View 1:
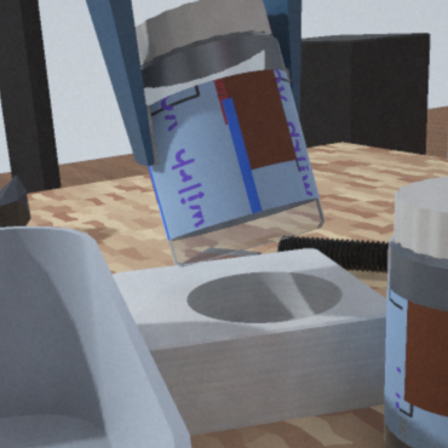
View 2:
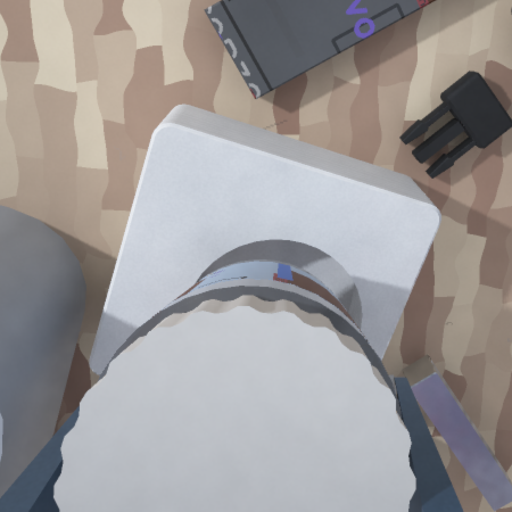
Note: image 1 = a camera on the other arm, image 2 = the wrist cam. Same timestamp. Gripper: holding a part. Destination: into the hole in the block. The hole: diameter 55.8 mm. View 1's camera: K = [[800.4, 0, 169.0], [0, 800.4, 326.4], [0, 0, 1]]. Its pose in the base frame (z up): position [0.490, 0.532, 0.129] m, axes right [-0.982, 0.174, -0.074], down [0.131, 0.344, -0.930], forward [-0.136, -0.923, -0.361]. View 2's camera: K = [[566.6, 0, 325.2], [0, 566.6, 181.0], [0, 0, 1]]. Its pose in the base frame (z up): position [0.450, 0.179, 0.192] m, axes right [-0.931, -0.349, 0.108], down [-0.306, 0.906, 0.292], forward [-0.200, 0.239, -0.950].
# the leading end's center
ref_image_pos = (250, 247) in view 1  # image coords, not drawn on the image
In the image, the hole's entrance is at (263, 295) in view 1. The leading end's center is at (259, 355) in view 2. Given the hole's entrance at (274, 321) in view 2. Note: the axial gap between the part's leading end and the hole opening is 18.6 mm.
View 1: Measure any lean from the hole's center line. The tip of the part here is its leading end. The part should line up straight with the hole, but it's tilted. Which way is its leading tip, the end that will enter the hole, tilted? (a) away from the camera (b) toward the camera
b

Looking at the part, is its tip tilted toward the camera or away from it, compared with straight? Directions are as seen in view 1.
toward

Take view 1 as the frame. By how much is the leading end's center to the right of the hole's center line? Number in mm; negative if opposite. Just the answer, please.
-4.0

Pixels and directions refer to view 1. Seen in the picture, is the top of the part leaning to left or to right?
left

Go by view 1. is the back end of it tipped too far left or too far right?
left

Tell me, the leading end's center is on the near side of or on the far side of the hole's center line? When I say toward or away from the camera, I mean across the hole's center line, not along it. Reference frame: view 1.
near side

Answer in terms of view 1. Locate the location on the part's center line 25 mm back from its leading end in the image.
(231, 178)

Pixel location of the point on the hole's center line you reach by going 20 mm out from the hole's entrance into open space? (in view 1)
(261, 241)

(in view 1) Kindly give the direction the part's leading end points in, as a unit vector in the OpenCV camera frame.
[0.27, 0.96, 0.06]

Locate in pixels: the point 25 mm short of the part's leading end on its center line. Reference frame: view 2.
(255, 381)

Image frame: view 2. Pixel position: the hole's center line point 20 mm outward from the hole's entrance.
(276, 358)

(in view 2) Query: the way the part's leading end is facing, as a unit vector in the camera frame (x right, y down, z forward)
[-0.08, 0.06, 0.99]

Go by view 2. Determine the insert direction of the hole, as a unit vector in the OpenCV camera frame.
[-0.11, -0.29, 0.95]

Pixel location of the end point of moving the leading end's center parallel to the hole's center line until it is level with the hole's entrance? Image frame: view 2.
(259, 321)

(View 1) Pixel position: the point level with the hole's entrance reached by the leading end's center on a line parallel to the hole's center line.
(252, 297)

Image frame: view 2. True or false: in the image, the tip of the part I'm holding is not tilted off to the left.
True

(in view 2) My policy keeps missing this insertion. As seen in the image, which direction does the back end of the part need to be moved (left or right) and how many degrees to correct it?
Right, 2 degrees
